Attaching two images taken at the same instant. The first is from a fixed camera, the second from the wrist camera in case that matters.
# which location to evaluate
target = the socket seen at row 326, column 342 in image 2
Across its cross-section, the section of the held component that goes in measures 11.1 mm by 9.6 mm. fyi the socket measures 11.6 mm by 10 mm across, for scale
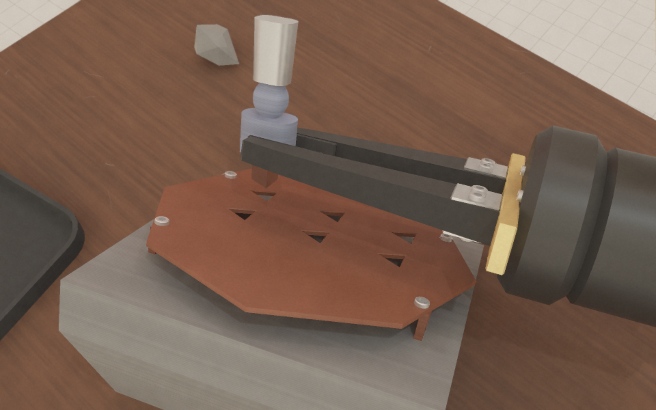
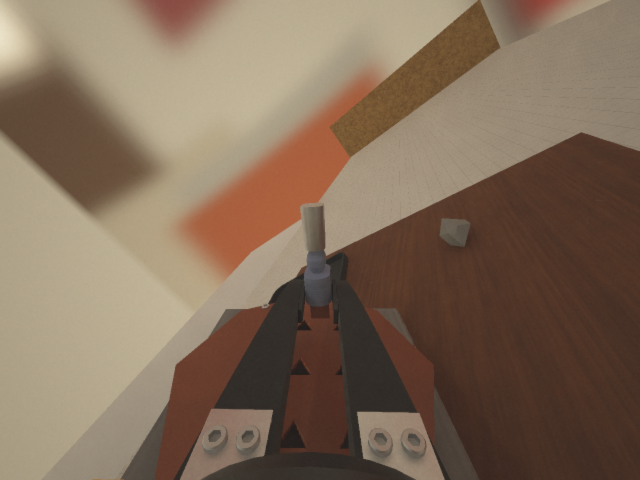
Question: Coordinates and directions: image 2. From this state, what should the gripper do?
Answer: Tilt the held component's tail end 3.6° to the right and 3.5° nearer to the camera, pivoting on its leading end. Twist it 4.0° anticlockwise, as seen from its tail end. Shift the held component 1.30 cm to the right and 0.42 cm further from the camera. Then guide it straight in.
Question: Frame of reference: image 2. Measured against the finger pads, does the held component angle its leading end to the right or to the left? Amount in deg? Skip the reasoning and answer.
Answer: right, 4.8°
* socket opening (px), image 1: (264,194)
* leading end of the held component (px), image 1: (265,182)
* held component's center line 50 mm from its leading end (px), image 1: (273,63)
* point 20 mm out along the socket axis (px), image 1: (271,152)
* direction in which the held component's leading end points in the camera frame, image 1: [-0.10, 0.90, 0.42]
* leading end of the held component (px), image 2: (321,315)
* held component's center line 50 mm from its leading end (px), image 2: (314,235)
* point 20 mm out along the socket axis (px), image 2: (342,299)
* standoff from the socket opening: 1.11 cm
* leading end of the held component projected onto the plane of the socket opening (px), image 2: (321,330)
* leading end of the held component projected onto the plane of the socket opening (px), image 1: (261,206)
